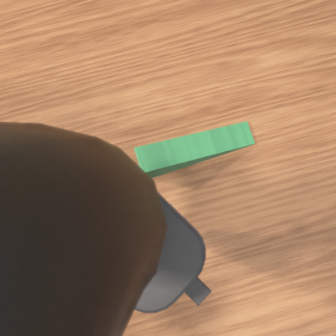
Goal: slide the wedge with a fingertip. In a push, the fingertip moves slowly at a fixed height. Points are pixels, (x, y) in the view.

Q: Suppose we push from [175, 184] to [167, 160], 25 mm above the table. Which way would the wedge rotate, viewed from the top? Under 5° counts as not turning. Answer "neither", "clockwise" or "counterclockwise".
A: clockwise
